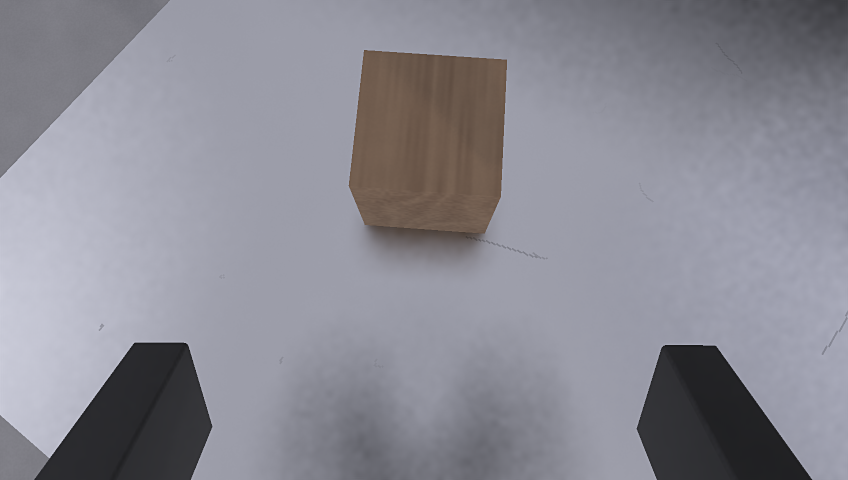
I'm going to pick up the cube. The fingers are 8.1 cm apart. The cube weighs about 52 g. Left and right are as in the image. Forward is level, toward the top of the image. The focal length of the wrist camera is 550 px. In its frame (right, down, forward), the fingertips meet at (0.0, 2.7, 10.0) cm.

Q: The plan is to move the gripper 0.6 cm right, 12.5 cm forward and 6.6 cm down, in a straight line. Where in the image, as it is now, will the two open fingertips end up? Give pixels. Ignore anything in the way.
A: (327, 13) and (558, 14)

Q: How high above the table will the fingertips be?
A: 2.6 cm

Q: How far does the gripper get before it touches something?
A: All the way
